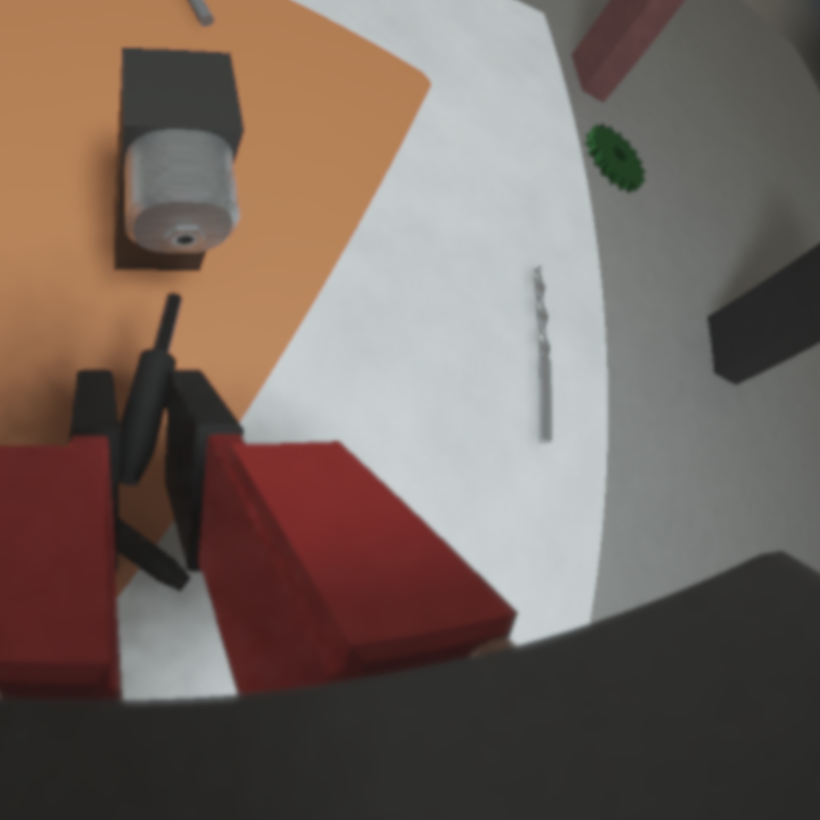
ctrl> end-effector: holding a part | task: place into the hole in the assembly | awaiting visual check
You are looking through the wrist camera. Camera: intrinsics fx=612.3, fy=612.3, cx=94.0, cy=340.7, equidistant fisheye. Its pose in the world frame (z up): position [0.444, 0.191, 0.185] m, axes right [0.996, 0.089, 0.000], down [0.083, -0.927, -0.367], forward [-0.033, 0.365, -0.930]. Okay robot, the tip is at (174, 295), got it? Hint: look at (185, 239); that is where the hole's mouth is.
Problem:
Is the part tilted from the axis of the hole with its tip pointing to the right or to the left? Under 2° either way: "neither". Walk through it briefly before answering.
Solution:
Tip at (174, 295)
30 mm back along its center line: (145, 406)
If it were straight, that would be at (179, 419)
The difference has a component of 32.2 px to the left
At about 4.64 px/mm, that's 32.2 / 4.64 = 6.9 mm
Its tail end leans asin(6.9 / 30) = 13° that way, so its tip points to the right
Answer: right

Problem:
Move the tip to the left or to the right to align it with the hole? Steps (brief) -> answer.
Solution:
Tip at (174, 295), hole at (185, 239)
Gap along the axis ≈ 15.1 mm
Pushed straight in, it lands at (172, 241)
Its miss has a component of 12.9 px to the left
Scale that way ≈ 4.03 px/mm
Offset = 12.9 / 4.03 = 3.2 mm
Answer: right

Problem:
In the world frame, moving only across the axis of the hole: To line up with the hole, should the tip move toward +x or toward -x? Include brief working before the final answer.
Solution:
Move to the right ≈ 3.2 mm, along [0.99, 0.08, 0.15]
Move away from the viewer ≈ -0.3 mm, along [0.15, 0.01, -0.99]
x: 3.2 × 0.99 + -0.3 × 0.15 = 3.1 mm
Answer: +x

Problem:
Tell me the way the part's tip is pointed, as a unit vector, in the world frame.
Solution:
[0.19, 0.97, -0.18]

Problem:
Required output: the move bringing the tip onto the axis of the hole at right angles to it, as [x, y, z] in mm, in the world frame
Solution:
[3.1, 0.2, 0.7]

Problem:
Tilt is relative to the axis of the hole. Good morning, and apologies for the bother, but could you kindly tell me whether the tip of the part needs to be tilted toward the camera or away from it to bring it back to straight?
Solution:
Toward

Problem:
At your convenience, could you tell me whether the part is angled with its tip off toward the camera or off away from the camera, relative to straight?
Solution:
Away

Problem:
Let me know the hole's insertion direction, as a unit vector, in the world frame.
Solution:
[-0.08, 1.00, 0.00]
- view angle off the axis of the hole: 59°
